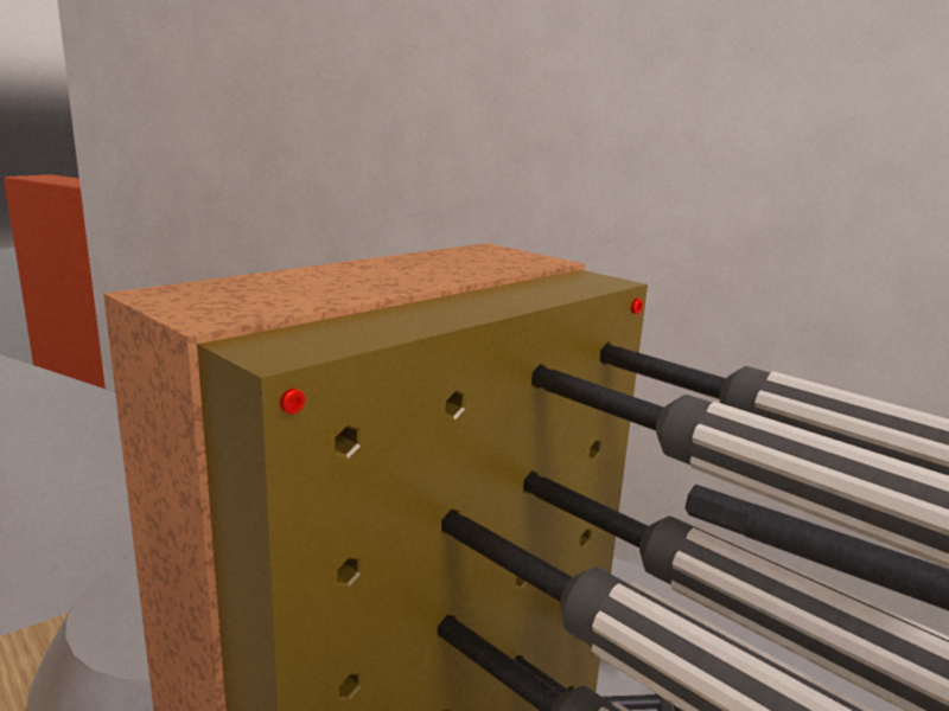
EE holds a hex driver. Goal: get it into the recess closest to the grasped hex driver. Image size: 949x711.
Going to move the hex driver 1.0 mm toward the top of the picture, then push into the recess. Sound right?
No. That move goes the wrong way. Tilt the hex driver's back end 4 degrees toward the bottom of the picture and 6 degrees nearer to the camera, pivoting on its leading end. Twist it 13 degrees anticlockwise, as seen from its back end. Shift the hex driver 1.0 mm toward the bottom of the picture. Then push it straight in.
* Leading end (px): (690, 499)
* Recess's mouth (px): (455, 404)
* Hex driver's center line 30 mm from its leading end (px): (889, 568)
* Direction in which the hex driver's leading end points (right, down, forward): [-0.79, -0.22, 0.57]
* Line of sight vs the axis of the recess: 49 degrees
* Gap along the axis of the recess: 56.5 mm
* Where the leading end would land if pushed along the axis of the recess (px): (456, 400)
